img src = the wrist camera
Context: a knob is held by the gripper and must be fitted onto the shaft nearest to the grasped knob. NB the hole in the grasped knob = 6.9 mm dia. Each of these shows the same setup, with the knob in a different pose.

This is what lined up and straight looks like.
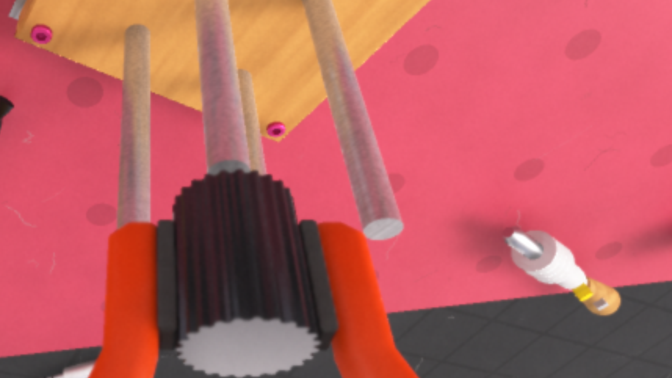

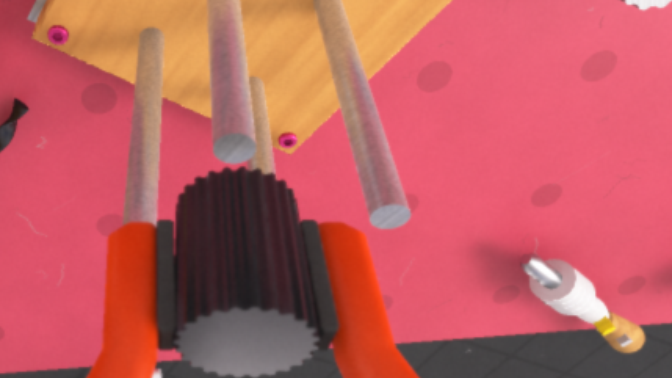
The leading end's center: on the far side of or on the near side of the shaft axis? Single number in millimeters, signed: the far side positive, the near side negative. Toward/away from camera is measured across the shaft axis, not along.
2.7
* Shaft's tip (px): [234, 148]

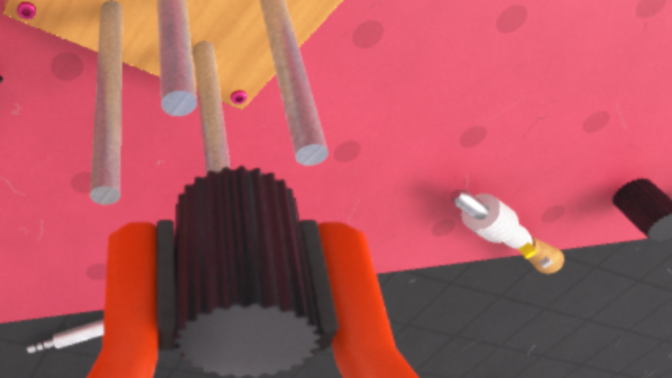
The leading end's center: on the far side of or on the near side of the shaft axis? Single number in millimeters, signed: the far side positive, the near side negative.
-6.5
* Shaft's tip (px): [179, 103]

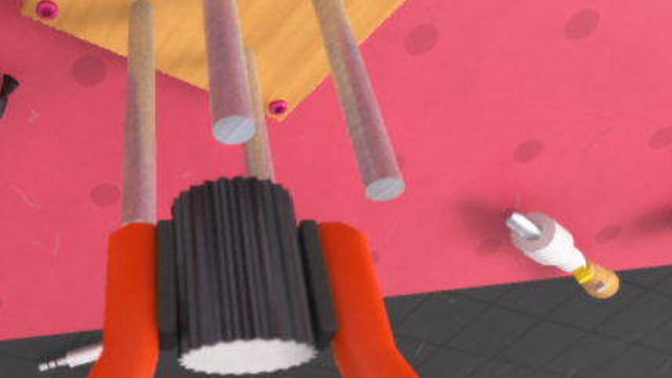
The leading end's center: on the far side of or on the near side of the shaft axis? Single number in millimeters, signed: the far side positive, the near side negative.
2.0
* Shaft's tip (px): [234, 130]

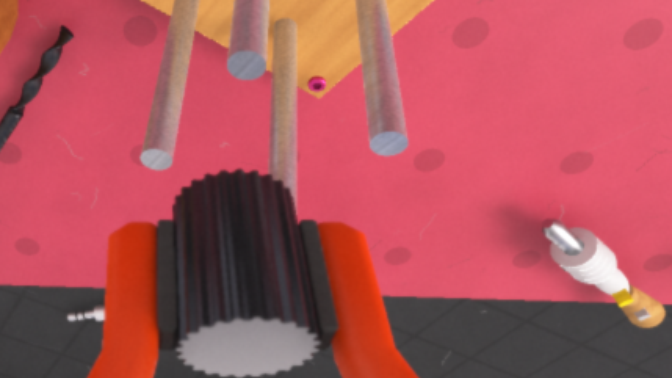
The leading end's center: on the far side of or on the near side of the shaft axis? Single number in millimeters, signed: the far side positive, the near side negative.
3.5
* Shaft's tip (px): [246, 65]

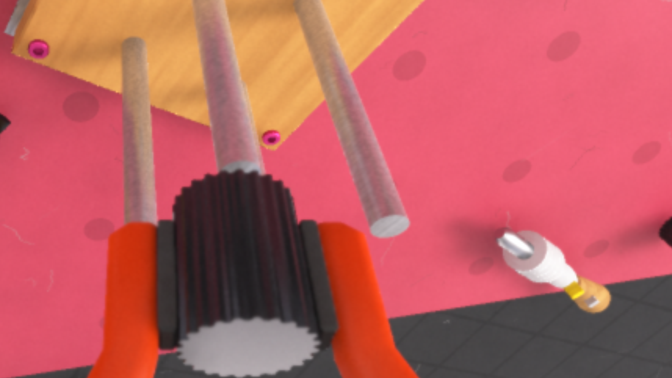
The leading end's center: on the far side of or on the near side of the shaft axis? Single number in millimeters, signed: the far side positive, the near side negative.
-1.4
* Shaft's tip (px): [239, 175]

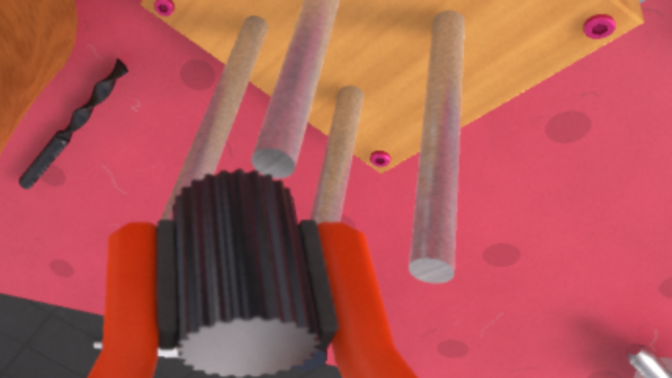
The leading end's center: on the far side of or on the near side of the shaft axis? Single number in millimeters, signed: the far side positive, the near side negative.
2.2
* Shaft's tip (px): [273, 163]

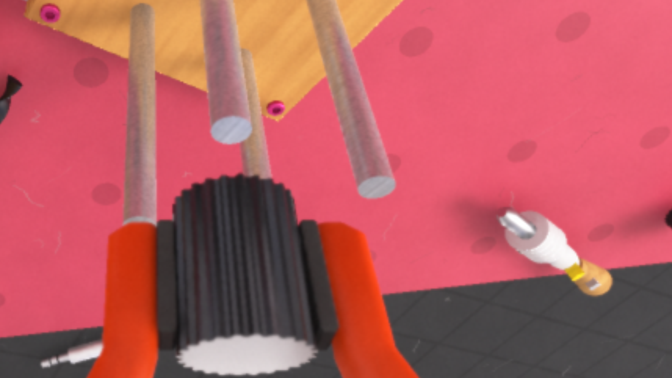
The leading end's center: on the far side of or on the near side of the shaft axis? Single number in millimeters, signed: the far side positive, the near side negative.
-1.0
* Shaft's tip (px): [231, 130]
